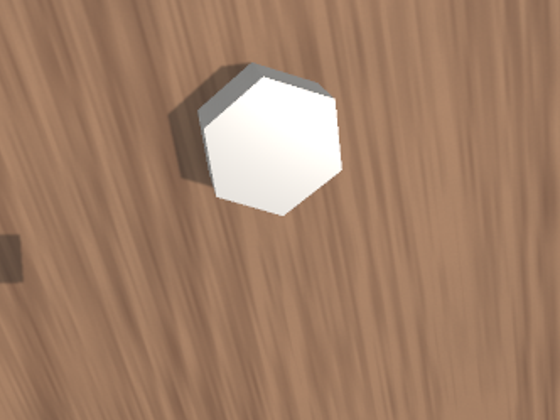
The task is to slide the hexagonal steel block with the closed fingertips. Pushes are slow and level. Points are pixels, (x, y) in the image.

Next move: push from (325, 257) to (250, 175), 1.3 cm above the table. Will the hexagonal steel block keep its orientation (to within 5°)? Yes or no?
No
